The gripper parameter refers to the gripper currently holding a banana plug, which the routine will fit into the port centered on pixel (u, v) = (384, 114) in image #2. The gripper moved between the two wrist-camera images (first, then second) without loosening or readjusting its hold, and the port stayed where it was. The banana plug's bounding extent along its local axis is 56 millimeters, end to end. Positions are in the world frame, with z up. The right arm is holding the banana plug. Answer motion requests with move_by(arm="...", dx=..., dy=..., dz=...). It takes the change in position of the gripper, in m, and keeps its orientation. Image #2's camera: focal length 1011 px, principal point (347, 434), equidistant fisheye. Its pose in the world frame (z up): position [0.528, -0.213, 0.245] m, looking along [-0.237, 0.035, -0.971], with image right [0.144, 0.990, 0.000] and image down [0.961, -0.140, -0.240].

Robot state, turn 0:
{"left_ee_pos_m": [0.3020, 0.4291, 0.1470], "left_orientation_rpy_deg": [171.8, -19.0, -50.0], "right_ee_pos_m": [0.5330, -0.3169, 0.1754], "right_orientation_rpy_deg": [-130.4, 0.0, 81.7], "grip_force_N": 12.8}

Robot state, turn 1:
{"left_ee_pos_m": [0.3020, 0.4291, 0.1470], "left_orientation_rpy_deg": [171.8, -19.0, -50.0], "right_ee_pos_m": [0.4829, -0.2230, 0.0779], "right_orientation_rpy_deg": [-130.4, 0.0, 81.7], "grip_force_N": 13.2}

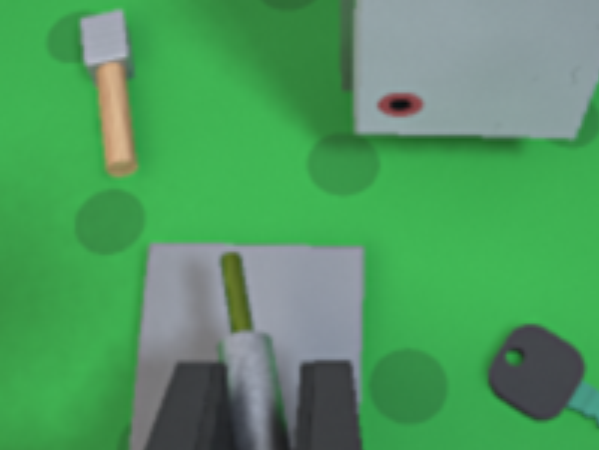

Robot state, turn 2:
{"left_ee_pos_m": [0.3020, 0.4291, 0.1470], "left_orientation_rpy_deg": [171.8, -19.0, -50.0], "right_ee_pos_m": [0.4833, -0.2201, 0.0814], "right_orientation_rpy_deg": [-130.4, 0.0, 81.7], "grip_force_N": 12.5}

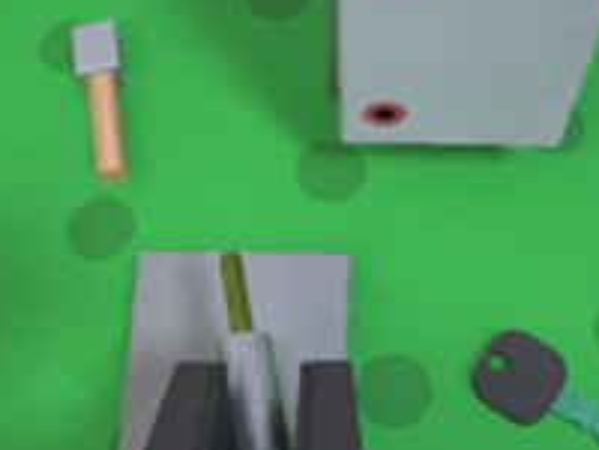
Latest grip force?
12.5 N
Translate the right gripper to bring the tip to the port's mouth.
move_by(arm="right", dx=-0.0304, dy=0.0332, dz=-0.0083)
